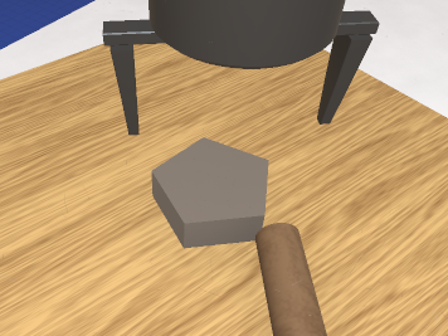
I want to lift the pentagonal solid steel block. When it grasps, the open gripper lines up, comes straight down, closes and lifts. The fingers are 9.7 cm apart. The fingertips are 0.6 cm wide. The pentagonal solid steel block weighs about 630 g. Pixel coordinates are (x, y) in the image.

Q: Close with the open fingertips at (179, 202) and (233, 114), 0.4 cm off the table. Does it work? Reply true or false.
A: false
